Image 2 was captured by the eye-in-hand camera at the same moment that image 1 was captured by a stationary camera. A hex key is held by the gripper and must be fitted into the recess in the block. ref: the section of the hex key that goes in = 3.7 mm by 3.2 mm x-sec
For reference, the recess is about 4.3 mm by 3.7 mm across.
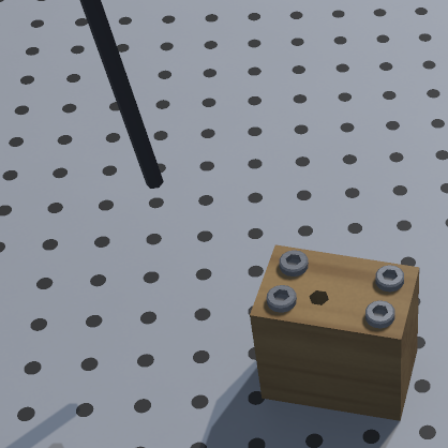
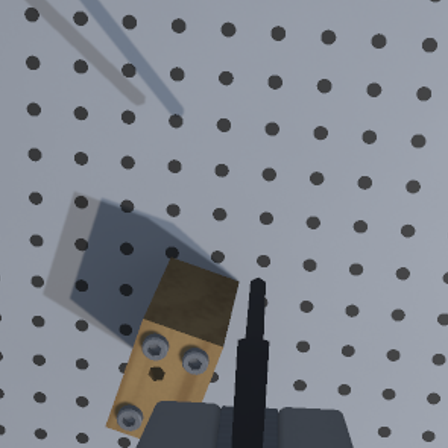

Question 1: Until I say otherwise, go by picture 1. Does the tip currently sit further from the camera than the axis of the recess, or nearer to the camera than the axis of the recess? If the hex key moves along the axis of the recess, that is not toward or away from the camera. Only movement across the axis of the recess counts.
Further
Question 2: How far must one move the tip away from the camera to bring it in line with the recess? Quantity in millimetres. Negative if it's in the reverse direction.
-27.2
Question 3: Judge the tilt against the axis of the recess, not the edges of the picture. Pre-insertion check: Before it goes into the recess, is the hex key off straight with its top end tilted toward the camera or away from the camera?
Its top end is tilted 4° away from the camera.
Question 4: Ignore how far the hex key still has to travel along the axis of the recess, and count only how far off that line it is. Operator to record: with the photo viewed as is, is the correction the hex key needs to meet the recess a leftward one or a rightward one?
Rightward
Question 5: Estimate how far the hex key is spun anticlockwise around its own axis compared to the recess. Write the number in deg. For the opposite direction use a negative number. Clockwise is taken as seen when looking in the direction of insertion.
16
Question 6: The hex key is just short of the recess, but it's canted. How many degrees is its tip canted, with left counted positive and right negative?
-6°
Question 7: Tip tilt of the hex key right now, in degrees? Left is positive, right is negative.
-6°
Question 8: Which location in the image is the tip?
(155, 183)
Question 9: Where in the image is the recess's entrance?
(318, 297)
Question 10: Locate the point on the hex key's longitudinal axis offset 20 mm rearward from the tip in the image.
(129, 110)
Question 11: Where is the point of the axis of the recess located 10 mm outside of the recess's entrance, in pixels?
(316, 266)
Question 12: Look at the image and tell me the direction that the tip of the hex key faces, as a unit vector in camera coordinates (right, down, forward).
[0.06, 0.68, 0.73]
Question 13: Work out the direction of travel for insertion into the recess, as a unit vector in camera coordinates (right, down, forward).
[-0.06, 0.65, 0.76]
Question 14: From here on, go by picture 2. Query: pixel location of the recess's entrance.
(156, 373)
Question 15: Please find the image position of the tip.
(257, 285)
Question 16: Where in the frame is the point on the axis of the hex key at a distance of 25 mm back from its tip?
(254, 344)
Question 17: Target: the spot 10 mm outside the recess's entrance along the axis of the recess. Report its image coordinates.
(146, 401)
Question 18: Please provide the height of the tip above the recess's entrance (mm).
12.4
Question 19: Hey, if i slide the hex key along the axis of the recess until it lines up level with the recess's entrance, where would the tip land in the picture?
(263, 257)
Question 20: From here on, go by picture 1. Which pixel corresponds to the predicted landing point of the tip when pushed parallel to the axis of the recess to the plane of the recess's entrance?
(163, 223)
